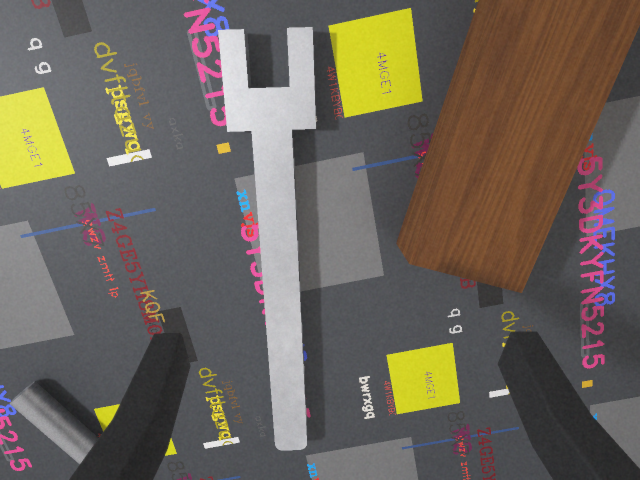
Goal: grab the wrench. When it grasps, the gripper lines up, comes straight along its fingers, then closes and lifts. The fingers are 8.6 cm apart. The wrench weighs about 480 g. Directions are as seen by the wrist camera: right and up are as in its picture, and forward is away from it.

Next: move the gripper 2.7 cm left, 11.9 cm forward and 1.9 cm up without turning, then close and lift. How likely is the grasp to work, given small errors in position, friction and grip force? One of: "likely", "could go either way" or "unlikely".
likely

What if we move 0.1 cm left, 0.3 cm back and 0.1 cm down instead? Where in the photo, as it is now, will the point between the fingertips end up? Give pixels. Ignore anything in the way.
[343, 355]

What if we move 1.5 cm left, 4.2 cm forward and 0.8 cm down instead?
[299, 341]
